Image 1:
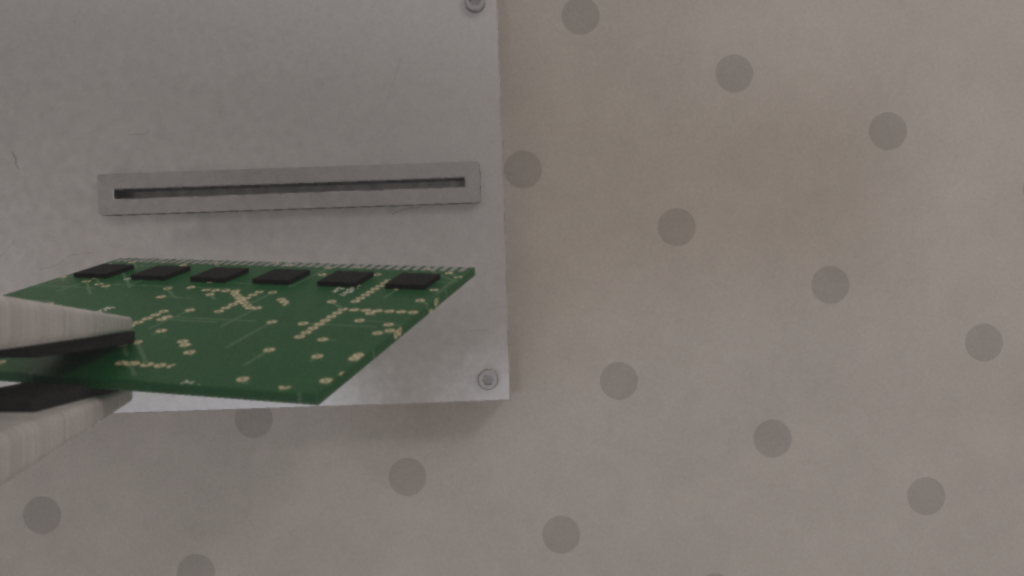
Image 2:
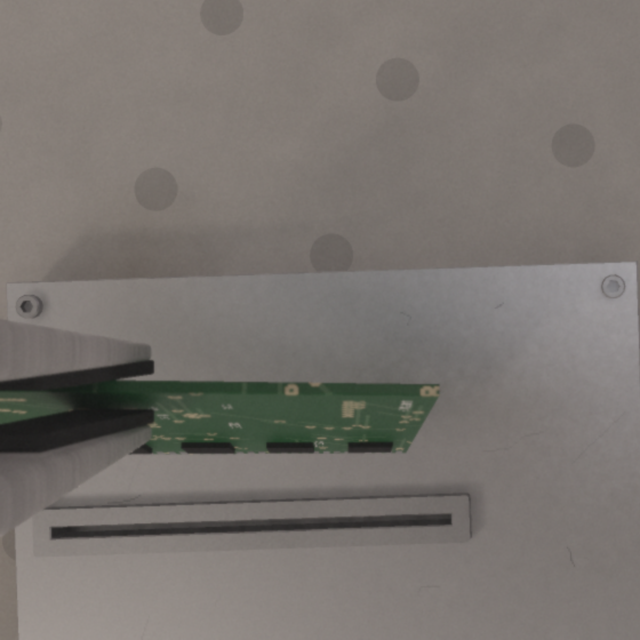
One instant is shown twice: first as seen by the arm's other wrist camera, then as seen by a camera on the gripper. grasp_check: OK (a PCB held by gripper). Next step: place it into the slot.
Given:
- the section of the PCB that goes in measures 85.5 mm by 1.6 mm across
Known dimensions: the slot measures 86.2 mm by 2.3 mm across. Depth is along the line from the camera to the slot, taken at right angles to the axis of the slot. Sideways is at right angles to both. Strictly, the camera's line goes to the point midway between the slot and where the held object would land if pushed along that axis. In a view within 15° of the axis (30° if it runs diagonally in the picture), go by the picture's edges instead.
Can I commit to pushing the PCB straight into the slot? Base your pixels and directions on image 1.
Not yet. Tilt the PCB's back end 18 degrees toward the top of the picture and 10 degrees toward the viewer, pivoting on its leading end. Shift the PCB 17 mm toward the top of the picture and 11 mm away from the viewer. Then guide it straight in.
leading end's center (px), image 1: (288, 265)
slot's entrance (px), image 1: (288, 188)
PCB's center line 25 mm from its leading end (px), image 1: (221, 296)
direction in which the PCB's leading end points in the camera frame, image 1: [0.25, -0.26, 0.93]
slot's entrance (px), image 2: (251, 526)
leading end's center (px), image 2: (178, 450)
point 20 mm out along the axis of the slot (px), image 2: (213, 550)
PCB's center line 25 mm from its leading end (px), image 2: (153, 432)
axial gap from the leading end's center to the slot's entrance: 22 mm
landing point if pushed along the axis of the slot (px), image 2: (223, 434)
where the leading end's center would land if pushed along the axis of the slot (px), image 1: (313, 268)
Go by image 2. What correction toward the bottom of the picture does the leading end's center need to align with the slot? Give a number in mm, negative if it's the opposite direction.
20
